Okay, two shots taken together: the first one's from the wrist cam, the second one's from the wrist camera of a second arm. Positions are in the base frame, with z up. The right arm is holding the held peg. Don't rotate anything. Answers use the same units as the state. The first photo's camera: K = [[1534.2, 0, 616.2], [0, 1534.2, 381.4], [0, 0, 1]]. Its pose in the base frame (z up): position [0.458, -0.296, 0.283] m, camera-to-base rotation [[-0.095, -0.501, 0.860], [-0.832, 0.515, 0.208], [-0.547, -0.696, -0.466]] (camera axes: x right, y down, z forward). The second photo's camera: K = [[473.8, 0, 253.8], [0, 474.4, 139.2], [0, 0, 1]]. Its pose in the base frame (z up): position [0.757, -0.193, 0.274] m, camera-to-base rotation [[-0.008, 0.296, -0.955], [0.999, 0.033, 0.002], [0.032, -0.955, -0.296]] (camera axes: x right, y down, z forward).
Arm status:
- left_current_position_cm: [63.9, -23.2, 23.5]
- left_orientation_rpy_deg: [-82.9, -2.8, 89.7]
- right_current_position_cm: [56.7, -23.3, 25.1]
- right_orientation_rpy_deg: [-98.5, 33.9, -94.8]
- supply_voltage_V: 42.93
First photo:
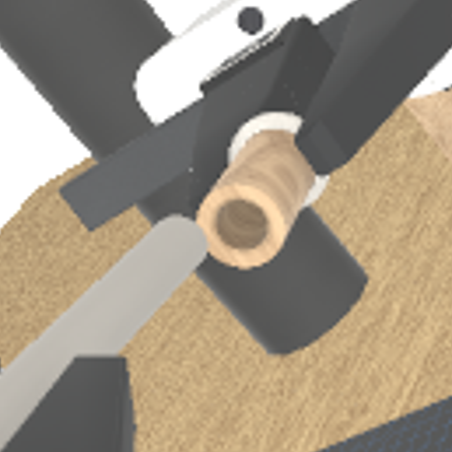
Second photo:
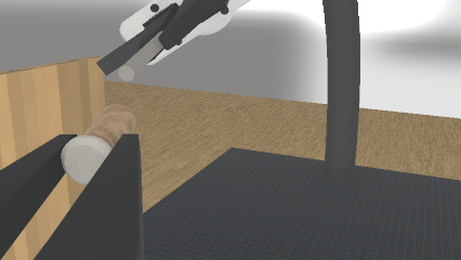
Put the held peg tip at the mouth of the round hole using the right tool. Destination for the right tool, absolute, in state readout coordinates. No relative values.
[59.3, -22.9, 24.2]
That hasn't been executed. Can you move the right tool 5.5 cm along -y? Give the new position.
[56.7, -28.8, 25.1]
